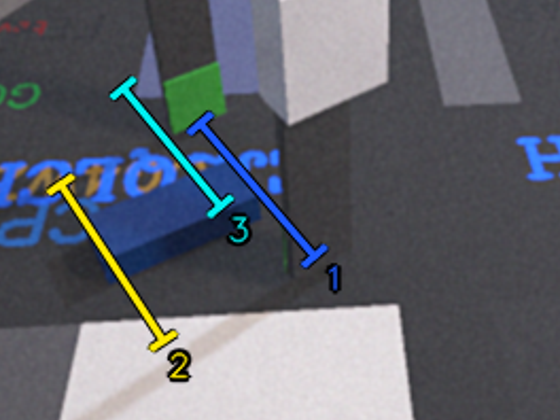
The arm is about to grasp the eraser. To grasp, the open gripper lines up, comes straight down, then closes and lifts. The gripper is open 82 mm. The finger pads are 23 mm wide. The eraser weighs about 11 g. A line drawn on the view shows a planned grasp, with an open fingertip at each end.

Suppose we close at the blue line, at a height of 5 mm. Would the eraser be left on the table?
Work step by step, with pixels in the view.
Open fingertips: [200, 123] and [314, 256]
Way in: clear.
The fingers overlap it by 7 mm from their tips.
Width at the pads: 21 mm
Once gripped, the pads press on it head-on.
Weight: about 11 g
Center of mass: [174, 218], 25 mm horizontally from the middle of where it's gripped
The pads can hold that.
Answer: No.
